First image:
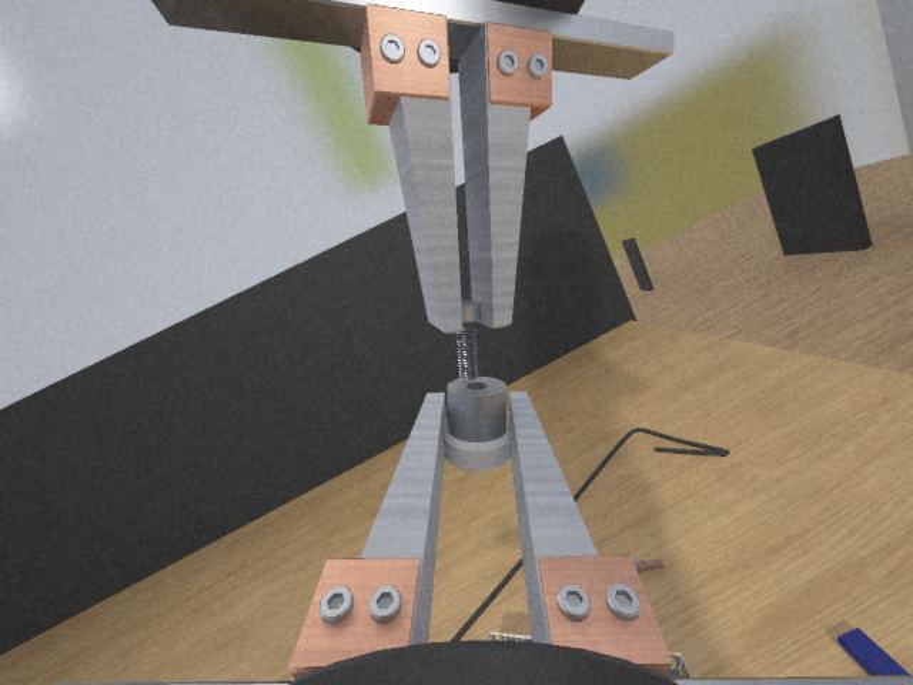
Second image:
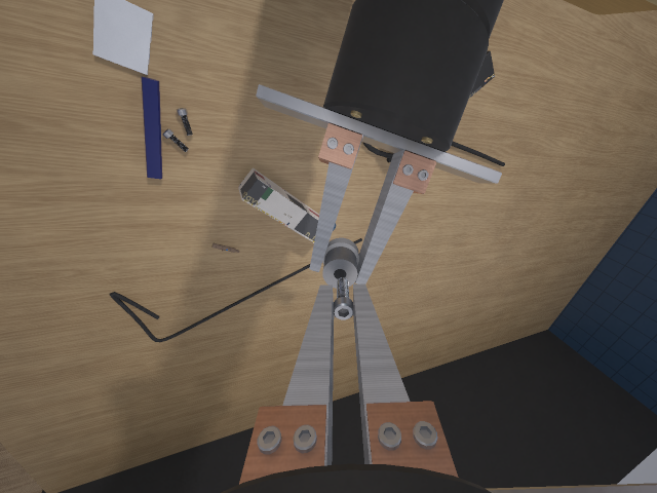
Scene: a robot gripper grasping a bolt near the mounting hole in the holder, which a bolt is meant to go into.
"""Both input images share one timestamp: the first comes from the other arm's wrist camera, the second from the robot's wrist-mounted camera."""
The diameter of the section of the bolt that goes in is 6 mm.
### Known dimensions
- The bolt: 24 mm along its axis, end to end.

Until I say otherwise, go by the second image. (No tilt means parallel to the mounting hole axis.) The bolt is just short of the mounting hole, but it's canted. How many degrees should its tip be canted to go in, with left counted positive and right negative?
-2°
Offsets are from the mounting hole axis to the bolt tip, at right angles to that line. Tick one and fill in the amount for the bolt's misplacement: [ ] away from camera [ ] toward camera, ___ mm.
Away from camera, 3.5 mm
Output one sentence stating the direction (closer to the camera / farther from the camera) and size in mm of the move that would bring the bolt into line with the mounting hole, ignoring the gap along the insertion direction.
Move it 3.5 mm closer to the camera.
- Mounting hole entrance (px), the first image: x=476, y=385
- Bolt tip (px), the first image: x=469, y=378
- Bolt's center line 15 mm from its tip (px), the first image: x=466, y=330
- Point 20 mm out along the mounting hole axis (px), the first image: x=476, y=321
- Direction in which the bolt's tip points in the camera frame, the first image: [0.05, 0.97, 0.22]
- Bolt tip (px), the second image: x=342, y=281
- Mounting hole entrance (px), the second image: x=340, y=274
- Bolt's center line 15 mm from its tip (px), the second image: x=343, y=300
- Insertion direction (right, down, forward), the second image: [0.02, -0.43, 0.90]
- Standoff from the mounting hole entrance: 1.6 mm
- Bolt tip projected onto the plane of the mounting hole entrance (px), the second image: x=342, y=280
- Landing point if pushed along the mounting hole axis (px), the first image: x=469, y=382
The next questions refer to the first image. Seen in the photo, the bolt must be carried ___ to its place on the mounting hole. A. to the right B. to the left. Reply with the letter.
A
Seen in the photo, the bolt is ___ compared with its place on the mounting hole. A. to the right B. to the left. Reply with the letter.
B
